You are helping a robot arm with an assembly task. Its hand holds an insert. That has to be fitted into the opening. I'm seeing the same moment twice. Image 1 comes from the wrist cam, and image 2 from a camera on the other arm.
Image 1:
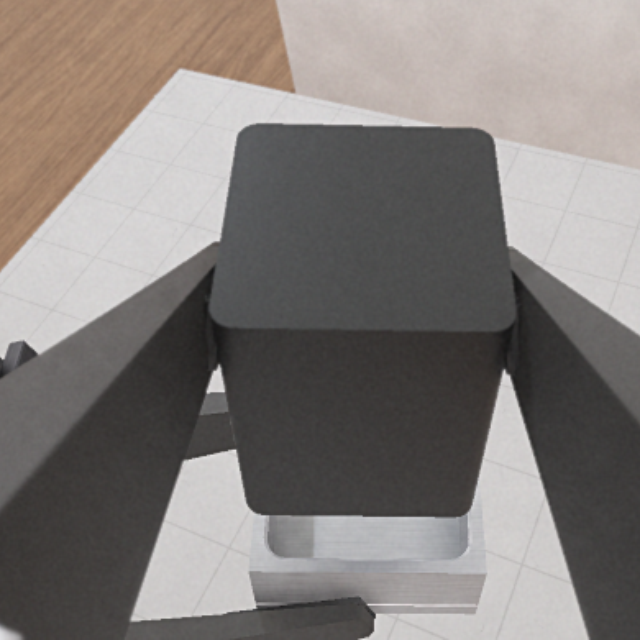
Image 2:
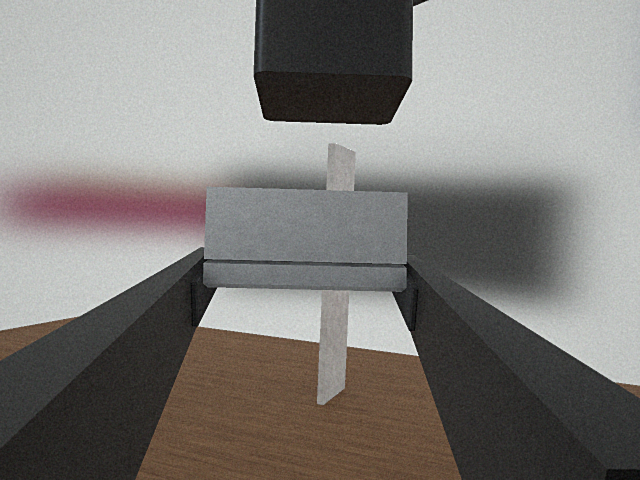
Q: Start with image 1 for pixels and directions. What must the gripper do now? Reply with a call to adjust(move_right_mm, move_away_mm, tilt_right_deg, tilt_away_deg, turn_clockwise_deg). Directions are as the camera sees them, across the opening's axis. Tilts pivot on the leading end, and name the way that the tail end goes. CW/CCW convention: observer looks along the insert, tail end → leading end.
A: adjust(1.9, 5.8, 0, 0, 0)

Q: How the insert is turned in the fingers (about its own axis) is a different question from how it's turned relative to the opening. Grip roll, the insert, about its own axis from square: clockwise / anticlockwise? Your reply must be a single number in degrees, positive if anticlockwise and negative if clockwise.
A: 0
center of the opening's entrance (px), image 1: [369, 464]
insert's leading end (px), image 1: [360, 416]
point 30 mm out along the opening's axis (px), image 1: [371, 389]
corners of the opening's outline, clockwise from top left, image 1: [280, 382], [458, 384], [470, 558], [265, 556]
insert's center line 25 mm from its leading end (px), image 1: [362, 338]
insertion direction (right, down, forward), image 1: [-0.02, 0.66, 0.75]
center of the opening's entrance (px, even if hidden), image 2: [307, 204]
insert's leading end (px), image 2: [330, 101]
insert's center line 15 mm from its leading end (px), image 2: [331, 50]
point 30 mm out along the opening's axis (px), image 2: [309, 101]
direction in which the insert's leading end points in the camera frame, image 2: [-0.02, 1.00, -0.08]
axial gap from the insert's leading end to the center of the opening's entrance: 29.7 mm
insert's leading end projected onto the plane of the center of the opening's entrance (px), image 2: [327, 204]
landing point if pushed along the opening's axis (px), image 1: [359, 488]

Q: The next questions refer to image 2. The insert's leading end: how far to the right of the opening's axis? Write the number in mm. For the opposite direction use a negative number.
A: +5.8
